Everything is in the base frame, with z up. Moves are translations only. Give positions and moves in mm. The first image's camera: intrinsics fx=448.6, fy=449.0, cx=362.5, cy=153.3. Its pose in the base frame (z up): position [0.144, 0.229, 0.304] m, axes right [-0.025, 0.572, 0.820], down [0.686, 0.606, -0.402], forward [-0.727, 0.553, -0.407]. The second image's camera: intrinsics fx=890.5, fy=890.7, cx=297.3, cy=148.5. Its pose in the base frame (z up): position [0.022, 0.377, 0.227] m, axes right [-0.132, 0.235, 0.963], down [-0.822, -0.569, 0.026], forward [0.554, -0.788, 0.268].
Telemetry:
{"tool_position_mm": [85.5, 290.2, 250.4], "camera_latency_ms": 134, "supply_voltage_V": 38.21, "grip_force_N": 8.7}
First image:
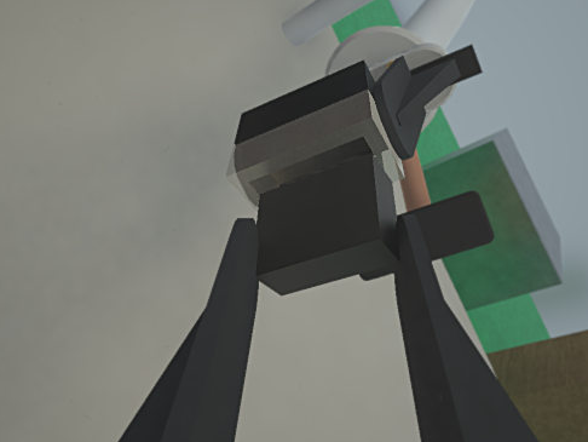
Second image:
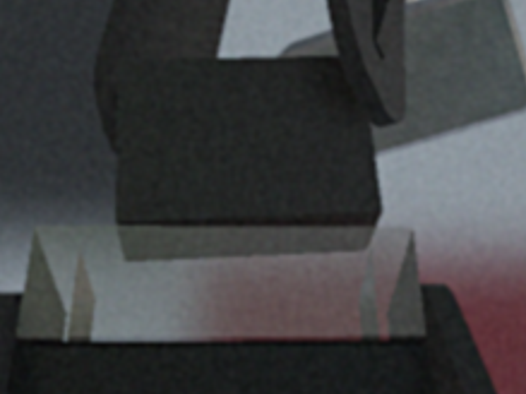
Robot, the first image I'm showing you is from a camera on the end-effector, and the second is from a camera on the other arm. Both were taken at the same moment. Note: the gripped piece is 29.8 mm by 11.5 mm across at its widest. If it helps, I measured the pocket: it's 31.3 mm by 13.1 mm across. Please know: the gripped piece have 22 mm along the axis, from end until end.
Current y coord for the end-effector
290.2 mm
